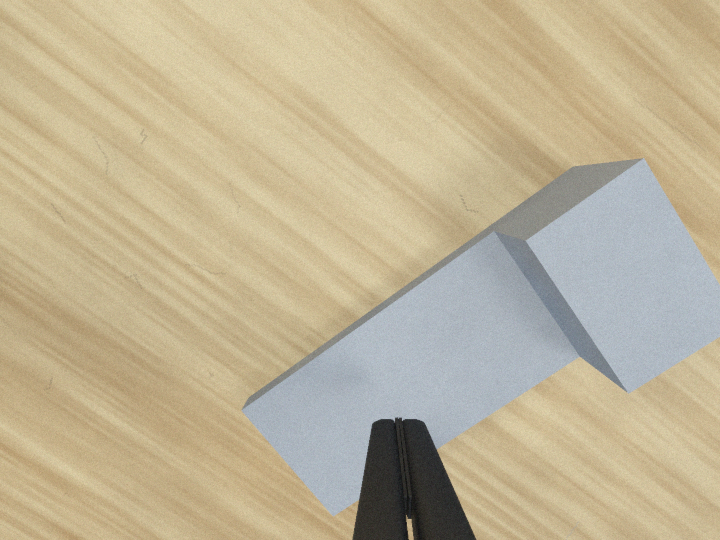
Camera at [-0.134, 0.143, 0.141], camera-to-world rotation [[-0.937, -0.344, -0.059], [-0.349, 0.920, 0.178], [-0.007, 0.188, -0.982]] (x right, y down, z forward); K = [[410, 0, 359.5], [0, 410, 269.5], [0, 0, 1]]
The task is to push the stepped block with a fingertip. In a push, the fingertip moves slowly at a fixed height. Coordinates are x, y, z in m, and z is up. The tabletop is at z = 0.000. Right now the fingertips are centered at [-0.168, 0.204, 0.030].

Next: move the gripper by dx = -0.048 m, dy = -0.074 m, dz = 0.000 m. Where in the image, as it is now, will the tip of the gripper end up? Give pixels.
[662, 253]

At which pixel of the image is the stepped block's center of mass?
[505, 321]

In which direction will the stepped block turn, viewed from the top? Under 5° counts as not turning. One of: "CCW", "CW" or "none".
none
